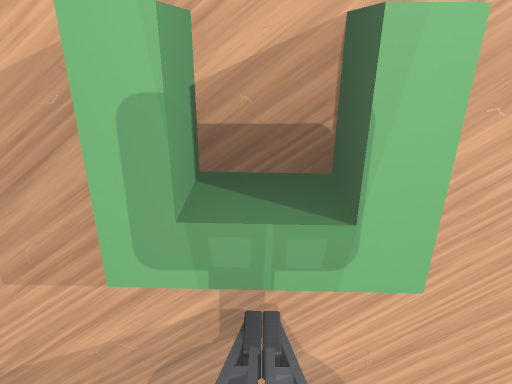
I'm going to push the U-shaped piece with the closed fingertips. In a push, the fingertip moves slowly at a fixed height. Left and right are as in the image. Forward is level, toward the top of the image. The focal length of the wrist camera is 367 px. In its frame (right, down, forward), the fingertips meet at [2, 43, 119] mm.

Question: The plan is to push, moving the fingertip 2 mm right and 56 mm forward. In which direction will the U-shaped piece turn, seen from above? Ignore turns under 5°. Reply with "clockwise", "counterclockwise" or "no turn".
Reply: no turn

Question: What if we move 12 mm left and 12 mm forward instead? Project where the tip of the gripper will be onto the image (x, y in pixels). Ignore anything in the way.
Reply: [223, 293]

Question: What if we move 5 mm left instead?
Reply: [247, 322]

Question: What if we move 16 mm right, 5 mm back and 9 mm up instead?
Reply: [314, 358]
